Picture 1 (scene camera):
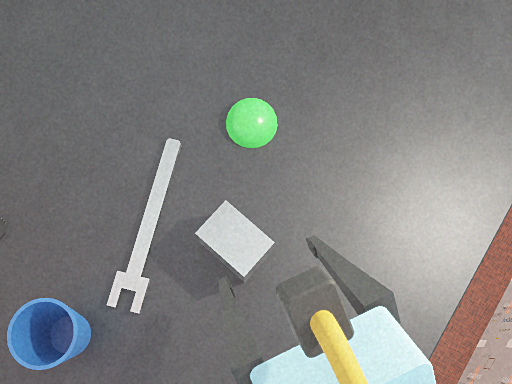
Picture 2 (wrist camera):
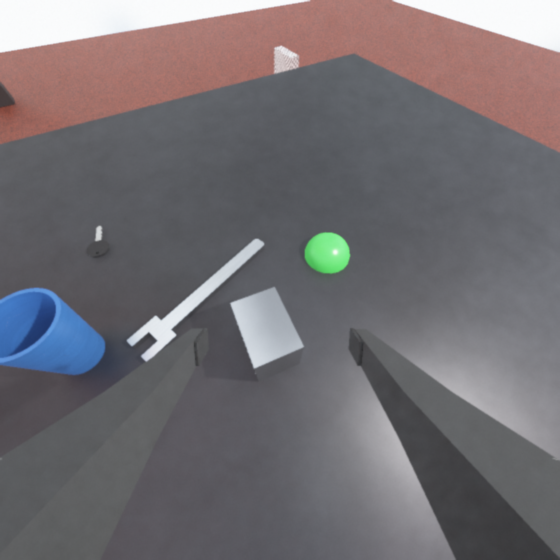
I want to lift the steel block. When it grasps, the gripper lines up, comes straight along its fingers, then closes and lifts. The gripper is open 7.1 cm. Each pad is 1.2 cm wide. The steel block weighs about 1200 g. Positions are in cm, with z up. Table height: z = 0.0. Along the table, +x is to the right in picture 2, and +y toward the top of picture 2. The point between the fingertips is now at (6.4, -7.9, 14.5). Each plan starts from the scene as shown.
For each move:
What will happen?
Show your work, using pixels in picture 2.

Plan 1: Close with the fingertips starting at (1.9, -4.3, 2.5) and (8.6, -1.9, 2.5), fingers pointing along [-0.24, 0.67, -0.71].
Open fingertips: (232, 345) and (300, 322)
Their height above the table: 2.5 cm
Way in: clear.
The fingers overlap it by 4.7 cm from their tips.
Width at the pads: 4.5 cm
Once gripped, the pads press on it head-on.
Weight: about 1200 g
Center of mass: (266, 334)
The pads can hold that.
Answer: It's held firmly, and lifts cleanly.

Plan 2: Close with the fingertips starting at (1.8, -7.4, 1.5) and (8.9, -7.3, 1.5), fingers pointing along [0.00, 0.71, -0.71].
Open fingertips: (229, 380) and (305, 380)
Their height above the table: 1.5 cm
Way in: clear.
The fingers overlap it by 0.2 cm from their tips.
They meet a corner or a slope.
That's too steep for friction to hold.
Answer: It slips out as the fingers close.

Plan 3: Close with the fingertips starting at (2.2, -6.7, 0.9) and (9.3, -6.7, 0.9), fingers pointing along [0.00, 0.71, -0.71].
Open fingertips: (235, 374) and (308, 374)
Their height above the table: 0.9 cm
Way in: clear.
The fingers overlap it by 1.3 cm from their tips.
They meet a corner or a slope.
That's too steep for friction to hold.
Answer: It slips out as the fingers close.
